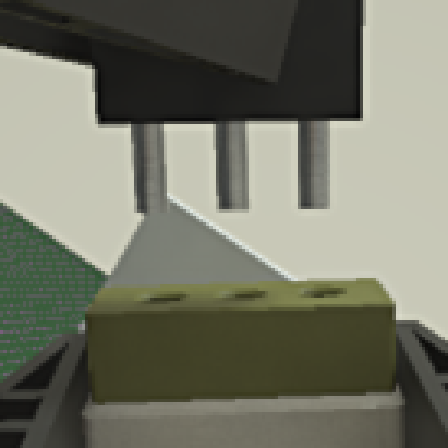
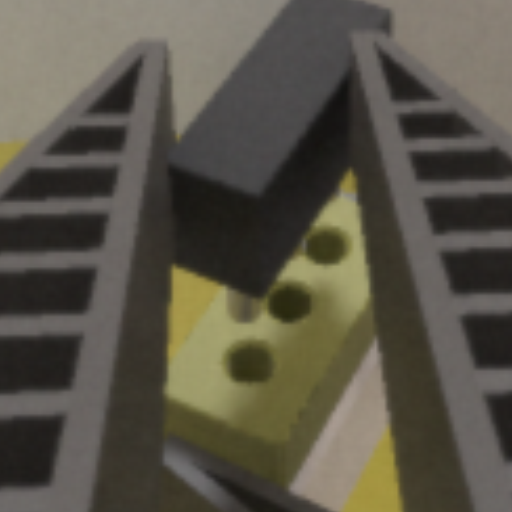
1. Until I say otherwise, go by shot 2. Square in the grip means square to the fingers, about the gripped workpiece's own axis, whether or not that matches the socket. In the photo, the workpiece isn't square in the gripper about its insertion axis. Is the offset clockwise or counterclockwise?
Clockwise
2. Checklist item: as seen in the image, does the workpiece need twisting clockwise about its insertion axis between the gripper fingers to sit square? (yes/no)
No
